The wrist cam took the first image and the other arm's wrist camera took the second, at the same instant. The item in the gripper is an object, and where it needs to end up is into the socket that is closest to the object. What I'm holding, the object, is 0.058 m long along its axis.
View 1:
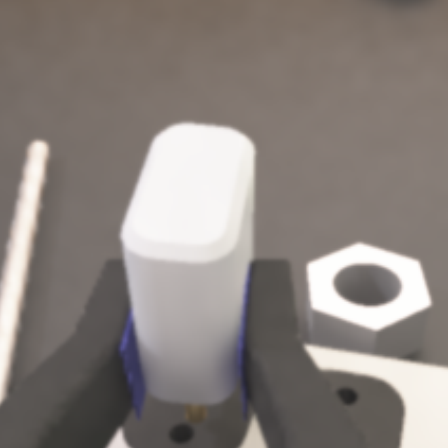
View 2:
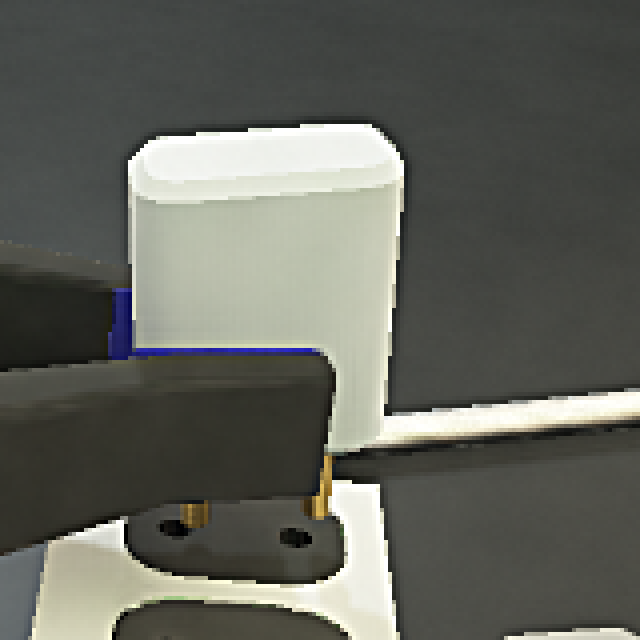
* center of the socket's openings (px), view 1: (195, 401)
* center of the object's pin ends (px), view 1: (203, 382)
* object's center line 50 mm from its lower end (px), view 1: (193, 214)
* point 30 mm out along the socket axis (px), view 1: (184, 303)
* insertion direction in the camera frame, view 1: [-0.03, 0.74, 0.67]
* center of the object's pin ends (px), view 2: (255, 517)
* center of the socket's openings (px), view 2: (235, 533)
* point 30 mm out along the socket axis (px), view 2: (256, 357)
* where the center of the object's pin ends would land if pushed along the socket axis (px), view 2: (253, 538)
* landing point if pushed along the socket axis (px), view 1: (204, 393)
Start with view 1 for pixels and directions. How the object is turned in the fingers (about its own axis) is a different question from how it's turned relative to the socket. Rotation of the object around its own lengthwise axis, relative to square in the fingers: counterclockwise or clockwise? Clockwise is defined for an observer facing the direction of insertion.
clockwise
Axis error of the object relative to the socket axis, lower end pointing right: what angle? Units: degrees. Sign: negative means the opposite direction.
-1
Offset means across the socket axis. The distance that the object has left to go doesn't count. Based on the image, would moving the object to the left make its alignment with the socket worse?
No
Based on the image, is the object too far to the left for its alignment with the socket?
No
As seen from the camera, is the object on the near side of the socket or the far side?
far
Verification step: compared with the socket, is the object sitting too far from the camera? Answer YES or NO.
YES
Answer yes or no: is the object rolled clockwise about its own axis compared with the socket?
no
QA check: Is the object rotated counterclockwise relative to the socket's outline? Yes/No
Yes
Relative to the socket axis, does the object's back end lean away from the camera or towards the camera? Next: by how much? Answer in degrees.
towards, 6°
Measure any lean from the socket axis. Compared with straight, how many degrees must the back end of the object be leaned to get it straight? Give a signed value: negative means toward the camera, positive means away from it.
+6°
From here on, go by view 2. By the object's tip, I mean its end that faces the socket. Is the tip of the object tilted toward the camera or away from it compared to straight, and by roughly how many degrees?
Away from the camera, 4°
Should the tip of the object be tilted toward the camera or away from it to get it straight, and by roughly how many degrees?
Toward the camera, 4°
